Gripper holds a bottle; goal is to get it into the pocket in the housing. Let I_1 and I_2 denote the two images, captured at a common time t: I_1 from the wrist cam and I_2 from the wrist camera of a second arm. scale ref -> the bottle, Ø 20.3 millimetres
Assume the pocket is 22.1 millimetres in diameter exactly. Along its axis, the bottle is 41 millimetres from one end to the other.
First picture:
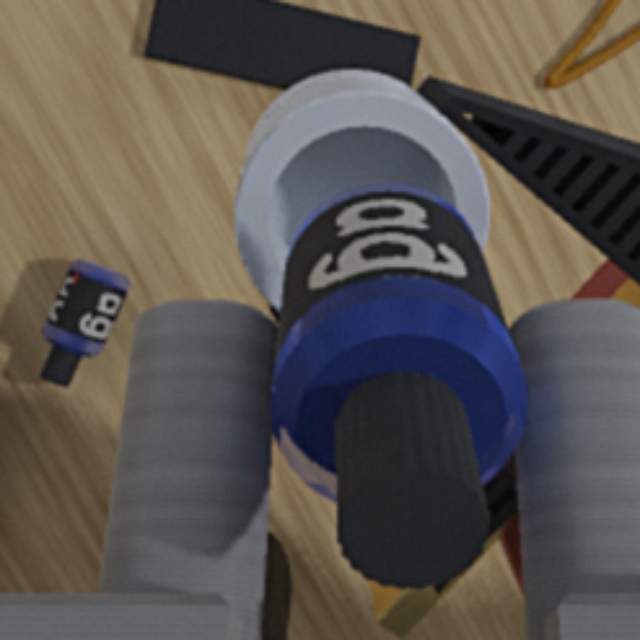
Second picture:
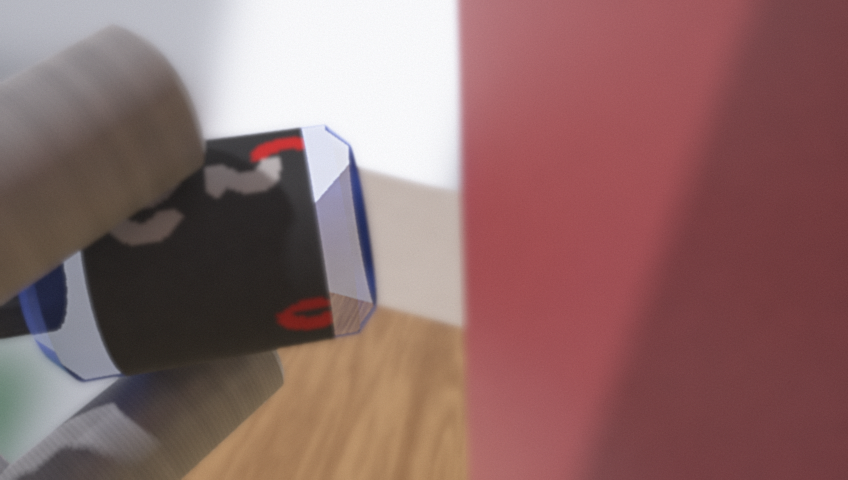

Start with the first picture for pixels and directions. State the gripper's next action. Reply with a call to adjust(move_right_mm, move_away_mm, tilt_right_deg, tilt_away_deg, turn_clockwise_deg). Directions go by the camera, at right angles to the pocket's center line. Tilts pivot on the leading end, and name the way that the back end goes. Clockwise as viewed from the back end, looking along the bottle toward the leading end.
adjust(-0.5, -2.0, 5, -7, 0)
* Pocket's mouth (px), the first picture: [363, 221]
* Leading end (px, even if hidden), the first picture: [383, 268]
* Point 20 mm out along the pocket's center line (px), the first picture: [379, 273]
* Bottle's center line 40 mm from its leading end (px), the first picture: [412, 523]
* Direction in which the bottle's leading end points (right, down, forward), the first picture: [-0.06, -0.42, 0.90]
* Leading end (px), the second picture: [362, 226]
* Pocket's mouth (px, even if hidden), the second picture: [492, 218]
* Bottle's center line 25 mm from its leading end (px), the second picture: [91, 268]
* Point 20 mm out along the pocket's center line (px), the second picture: [290, 222]
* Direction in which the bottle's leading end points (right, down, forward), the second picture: [0.98, -0.16, 0.15]
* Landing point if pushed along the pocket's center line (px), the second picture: [496, 223]
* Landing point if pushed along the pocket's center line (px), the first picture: [373, 235]
